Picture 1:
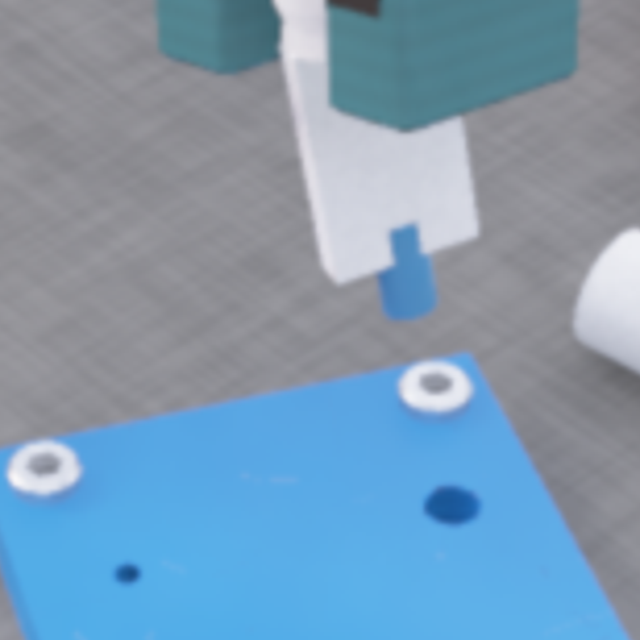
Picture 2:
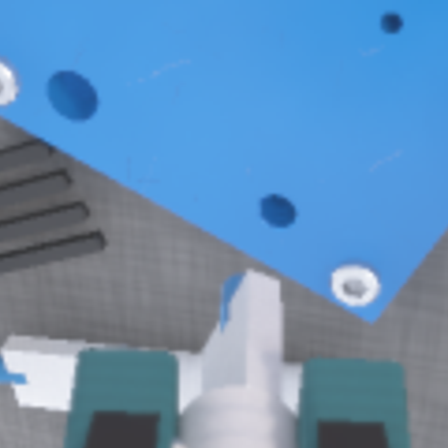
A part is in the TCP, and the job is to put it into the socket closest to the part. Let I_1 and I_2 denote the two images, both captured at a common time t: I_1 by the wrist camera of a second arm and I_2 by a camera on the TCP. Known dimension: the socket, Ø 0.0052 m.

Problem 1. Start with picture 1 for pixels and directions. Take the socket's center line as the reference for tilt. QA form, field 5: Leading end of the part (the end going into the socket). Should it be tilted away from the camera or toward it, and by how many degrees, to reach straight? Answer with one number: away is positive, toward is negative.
8.5°
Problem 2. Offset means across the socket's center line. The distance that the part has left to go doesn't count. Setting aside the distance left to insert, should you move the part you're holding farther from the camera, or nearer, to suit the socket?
Farther
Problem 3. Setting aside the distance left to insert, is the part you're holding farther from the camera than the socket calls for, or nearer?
Nearer
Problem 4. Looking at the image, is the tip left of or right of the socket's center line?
left
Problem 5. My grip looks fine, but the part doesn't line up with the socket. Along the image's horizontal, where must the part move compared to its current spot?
To the right of it.
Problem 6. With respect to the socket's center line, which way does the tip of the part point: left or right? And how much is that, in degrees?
13.2° right
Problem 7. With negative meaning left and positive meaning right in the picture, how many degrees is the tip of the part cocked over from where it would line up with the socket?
13.2°
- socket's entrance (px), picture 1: [452, 504]
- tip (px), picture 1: [410, 306]
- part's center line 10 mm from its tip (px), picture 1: [391, 195]
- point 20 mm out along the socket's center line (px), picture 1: [471, 324]
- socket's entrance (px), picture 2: [277, 212]
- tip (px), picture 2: [241, 289]
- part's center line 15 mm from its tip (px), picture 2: [239, 373]
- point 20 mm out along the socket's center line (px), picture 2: [233, 304]
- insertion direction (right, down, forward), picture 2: [0.29, -0.68, 0.68]
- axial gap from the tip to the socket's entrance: 23.4 mm
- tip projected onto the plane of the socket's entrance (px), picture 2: [293, 179]
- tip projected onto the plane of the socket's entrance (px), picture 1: [393, 520]
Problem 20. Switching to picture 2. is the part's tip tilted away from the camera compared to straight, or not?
yes
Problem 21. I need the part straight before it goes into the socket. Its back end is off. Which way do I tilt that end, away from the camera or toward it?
Away from the camera.
